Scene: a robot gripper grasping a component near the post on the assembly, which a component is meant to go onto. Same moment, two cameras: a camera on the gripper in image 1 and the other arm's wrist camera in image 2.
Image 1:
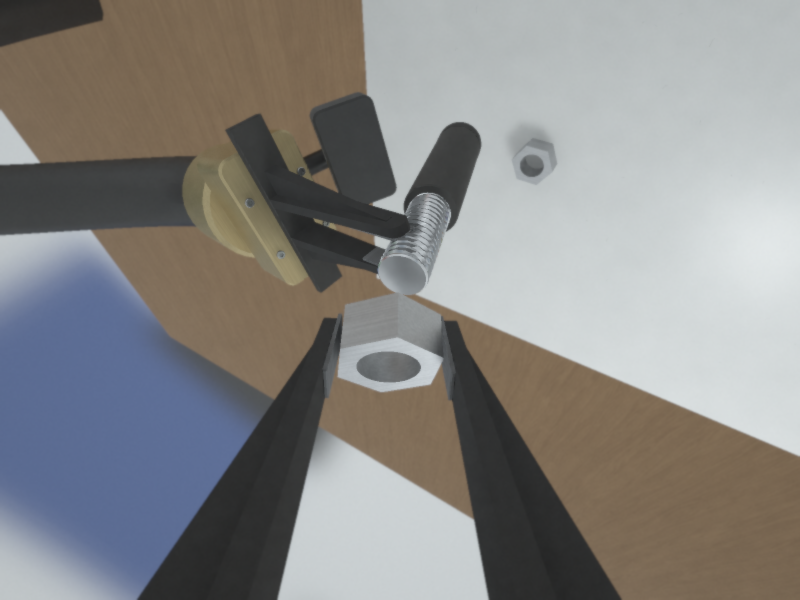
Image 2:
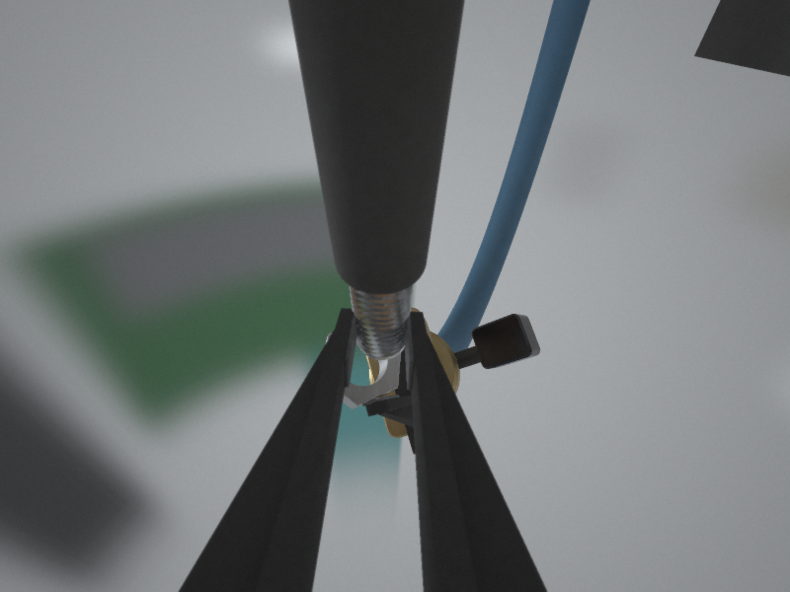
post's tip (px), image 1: (401, 276)
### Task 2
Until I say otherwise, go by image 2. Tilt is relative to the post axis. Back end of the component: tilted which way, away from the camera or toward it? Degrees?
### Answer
Away from the camera, 13.8°
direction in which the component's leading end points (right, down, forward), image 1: [0.00, -0.78, 0.62]
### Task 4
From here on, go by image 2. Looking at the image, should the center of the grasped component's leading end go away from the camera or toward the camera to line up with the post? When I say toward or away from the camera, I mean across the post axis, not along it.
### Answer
away
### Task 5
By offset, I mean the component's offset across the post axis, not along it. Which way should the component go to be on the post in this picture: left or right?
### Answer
right
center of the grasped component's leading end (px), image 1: (389, 324)
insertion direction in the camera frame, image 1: [0.27, -0.66, 0.70]
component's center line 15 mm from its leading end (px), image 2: (357, 367)
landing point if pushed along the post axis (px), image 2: (360, 341)
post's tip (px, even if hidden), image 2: (382, 337)
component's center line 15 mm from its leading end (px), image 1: (388, 362)
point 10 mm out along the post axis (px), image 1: (394, 293)
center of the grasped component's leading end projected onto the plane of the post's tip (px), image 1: (402, 292)
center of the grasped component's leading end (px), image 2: (363, 360)
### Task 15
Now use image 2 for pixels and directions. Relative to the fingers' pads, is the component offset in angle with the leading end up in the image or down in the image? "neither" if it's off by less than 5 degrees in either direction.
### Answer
neither
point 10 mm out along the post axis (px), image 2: (382, 349)
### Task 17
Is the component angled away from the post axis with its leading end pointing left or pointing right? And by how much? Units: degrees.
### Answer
right, 11.1 degrees
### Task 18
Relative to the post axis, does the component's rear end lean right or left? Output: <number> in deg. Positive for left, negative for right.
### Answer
11.1
